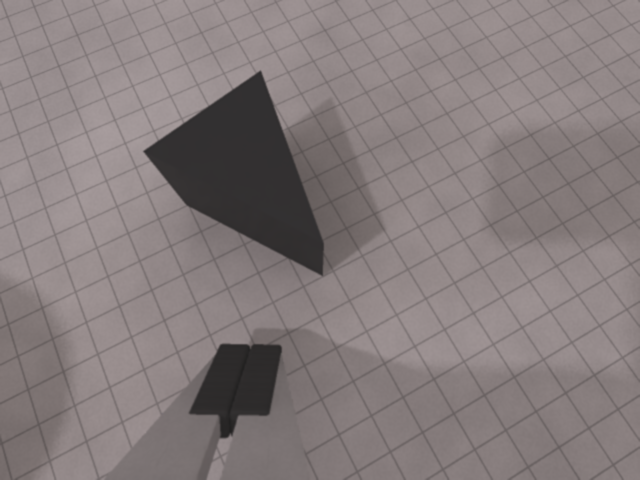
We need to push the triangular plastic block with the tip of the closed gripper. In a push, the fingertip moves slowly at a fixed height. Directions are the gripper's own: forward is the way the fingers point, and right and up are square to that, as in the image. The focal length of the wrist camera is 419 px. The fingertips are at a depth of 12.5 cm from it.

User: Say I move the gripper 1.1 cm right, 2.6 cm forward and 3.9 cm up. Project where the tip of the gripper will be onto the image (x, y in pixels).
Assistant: [293, 208]

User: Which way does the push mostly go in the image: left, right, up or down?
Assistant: up

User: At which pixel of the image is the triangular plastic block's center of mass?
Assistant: [252, 181]

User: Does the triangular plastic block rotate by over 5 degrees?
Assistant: Yes
